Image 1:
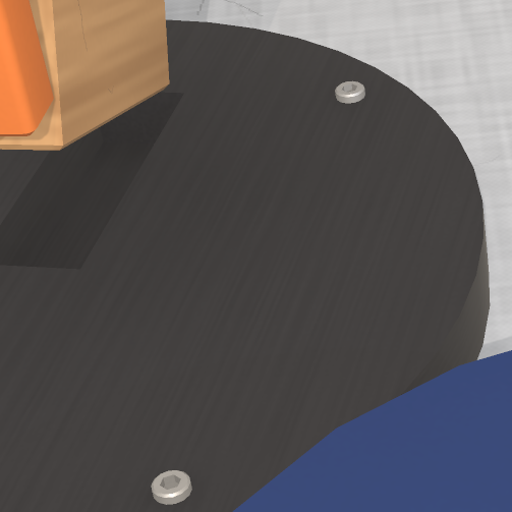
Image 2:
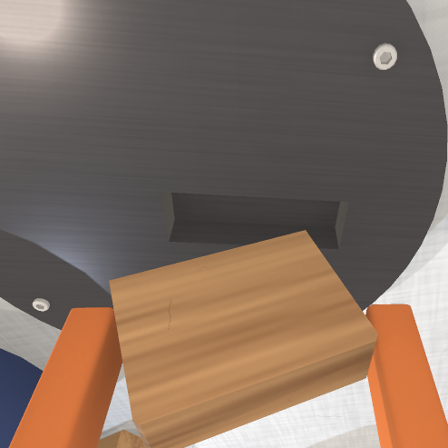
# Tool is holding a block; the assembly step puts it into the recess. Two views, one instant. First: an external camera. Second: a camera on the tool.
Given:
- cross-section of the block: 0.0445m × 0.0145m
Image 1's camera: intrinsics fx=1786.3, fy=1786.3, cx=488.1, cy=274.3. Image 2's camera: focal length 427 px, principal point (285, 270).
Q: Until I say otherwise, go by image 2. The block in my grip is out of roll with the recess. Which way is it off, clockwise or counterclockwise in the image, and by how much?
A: Counterclockwise, by 4°.
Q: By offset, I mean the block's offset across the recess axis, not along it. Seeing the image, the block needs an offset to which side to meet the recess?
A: The right
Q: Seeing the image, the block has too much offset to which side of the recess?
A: The left
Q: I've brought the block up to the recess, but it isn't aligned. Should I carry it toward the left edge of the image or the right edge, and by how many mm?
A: The right edge, 8.4 mm
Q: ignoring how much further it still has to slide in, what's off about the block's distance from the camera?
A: it's too far
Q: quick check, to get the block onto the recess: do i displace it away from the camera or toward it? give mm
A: toward the camera, 4.8 mm
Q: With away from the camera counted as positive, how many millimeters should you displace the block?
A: -4.8 mm
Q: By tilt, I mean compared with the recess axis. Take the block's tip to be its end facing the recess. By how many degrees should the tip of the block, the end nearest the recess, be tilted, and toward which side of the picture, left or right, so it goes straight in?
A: 21° to the right
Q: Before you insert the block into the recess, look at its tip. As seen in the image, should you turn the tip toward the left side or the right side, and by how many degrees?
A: The right side, 21 degrees
